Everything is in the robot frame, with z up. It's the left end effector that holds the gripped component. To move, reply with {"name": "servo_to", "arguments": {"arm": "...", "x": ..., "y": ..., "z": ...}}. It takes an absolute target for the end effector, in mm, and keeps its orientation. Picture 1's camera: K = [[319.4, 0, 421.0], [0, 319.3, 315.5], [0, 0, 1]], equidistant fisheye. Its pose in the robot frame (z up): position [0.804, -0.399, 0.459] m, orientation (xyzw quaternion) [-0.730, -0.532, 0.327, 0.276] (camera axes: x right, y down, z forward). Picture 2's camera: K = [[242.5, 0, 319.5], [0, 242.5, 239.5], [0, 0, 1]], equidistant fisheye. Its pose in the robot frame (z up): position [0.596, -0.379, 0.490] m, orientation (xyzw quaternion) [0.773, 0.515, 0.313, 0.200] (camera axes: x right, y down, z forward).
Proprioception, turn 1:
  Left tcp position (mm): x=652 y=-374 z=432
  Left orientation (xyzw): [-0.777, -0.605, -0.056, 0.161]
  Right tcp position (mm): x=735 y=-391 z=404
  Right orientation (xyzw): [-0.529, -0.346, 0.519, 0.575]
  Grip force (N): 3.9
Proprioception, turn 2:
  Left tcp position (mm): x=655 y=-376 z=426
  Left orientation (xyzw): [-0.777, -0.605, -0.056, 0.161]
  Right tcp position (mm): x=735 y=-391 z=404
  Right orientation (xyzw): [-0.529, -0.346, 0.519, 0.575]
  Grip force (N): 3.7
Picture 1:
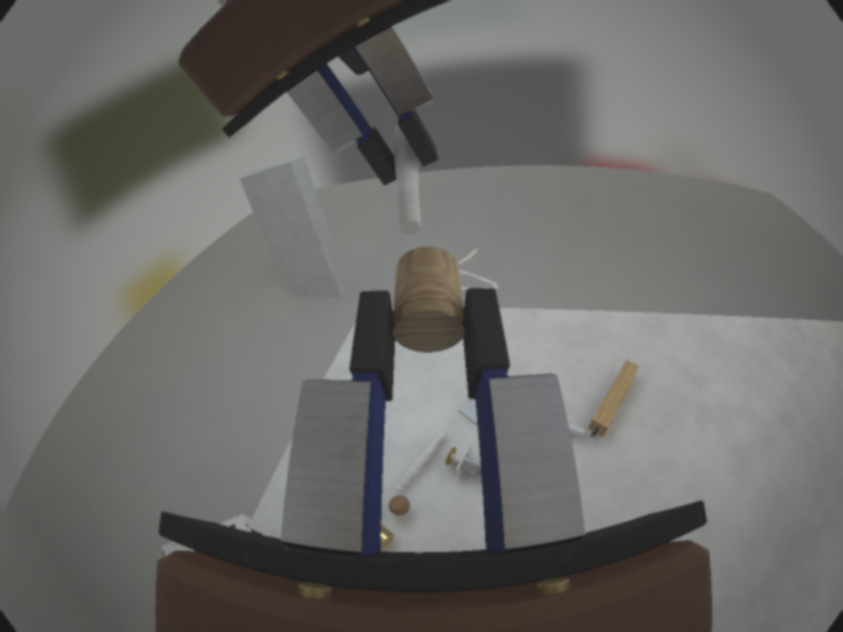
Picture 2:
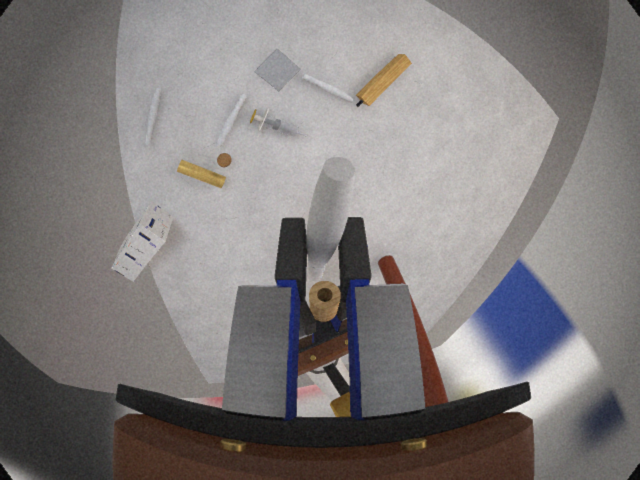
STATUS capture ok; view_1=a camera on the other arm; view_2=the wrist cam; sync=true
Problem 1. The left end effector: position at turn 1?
x=652 y=-374 z=432
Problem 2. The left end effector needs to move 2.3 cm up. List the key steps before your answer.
Now at x=655 y=-376 z=426
Move by x=0 y=0 z=23
x: 655 + 0 = 655
y: -376 + 0 = -376
z: 426 + 23 = 449
Final answer: {"name": "servo_to", "arguments": {"arm": "left", "x": 655, "y": -376, "z": 449}}
